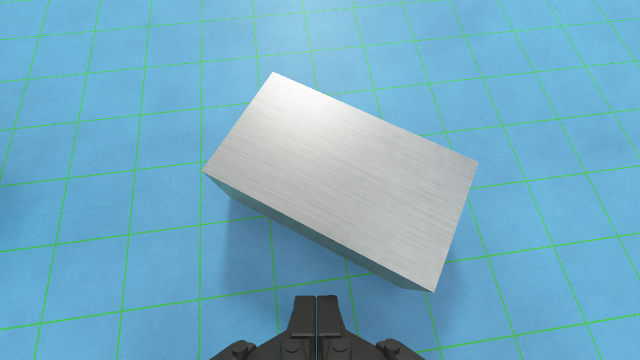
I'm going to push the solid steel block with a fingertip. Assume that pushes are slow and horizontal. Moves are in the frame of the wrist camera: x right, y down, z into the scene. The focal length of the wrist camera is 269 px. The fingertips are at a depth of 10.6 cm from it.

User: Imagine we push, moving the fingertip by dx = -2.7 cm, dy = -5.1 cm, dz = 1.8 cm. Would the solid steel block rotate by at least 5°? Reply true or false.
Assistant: true
